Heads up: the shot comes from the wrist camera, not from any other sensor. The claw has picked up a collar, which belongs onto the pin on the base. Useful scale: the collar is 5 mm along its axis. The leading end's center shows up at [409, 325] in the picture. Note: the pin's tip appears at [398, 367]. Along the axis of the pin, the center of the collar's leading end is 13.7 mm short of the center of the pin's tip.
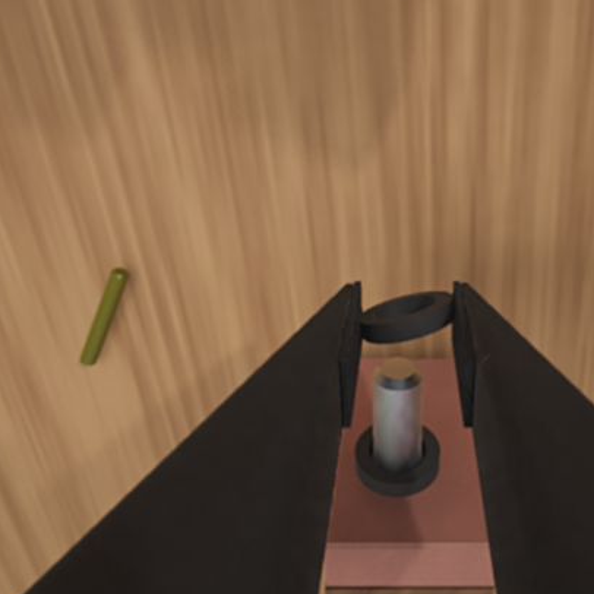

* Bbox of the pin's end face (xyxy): [380, 357, 415, 379]
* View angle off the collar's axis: 74 degrees
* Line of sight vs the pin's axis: 53 degrees
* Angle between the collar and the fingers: 104 degrees
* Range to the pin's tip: 14.2 cm
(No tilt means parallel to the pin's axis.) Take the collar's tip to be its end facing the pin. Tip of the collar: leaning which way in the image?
Right
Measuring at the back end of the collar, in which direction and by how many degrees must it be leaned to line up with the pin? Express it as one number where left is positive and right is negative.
-14°
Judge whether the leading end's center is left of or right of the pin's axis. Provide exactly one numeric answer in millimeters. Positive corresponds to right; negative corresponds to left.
+3
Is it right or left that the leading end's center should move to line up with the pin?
Left
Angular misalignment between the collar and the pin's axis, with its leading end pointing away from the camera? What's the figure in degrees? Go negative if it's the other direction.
-16
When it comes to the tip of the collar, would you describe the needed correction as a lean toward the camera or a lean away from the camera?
Away
